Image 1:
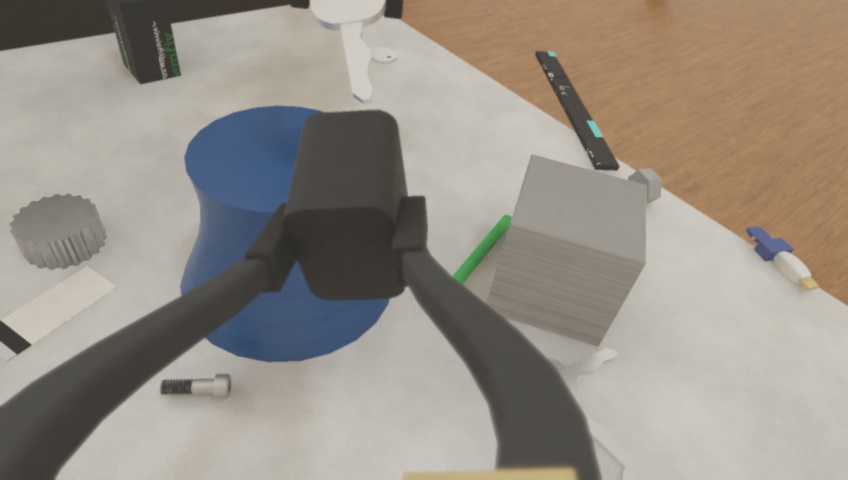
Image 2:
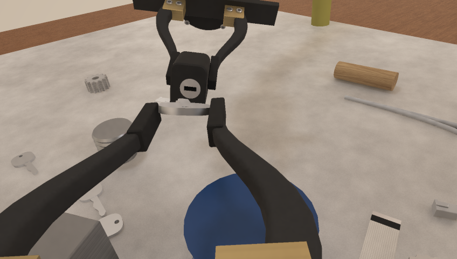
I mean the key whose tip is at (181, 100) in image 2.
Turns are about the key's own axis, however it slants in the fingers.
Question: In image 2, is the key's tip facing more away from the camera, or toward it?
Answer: Away

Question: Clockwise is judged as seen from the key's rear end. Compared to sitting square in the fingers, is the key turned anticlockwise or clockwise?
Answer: Clockwise
